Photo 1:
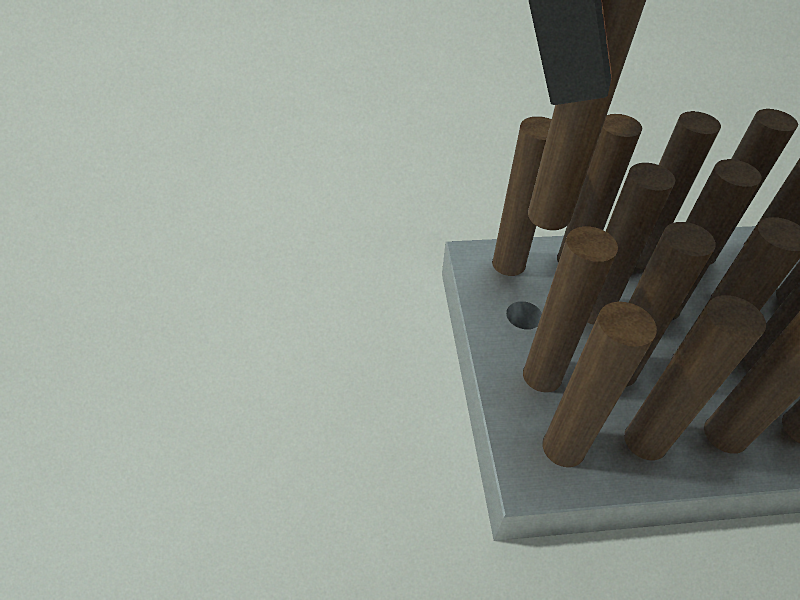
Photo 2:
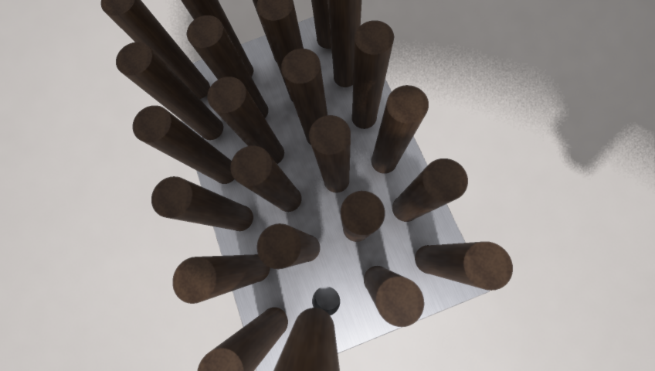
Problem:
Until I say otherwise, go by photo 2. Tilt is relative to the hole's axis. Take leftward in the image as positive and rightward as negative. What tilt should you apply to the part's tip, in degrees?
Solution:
-4°
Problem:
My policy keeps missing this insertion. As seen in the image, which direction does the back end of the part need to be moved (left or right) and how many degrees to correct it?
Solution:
Left, 4 degrees
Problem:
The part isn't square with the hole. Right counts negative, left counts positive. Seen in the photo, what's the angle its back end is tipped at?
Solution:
-4°
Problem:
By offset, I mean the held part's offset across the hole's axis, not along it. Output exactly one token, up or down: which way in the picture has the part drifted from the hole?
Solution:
down
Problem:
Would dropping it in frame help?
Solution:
No
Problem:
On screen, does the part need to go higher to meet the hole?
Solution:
Yes
